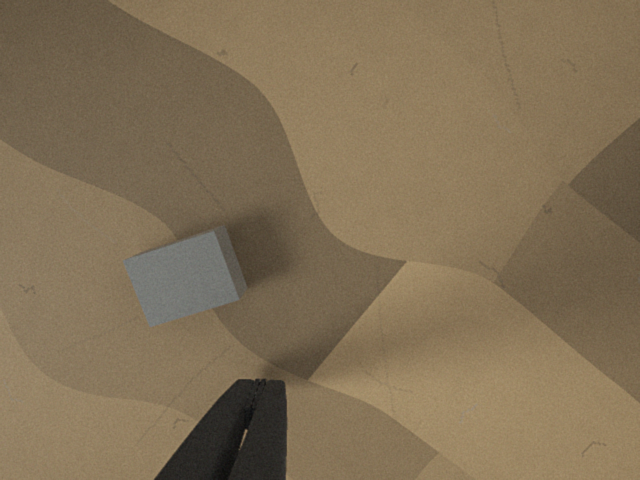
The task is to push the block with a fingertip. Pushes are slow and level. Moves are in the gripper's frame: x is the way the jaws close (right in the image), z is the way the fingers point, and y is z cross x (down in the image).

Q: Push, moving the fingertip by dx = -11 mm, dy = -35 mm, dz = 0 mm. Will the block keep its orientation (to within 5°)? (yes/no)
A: no

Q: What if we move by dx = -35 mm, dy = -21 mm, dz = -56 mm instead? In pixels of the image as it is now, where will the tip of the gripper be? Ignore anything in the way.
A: [24, 430]
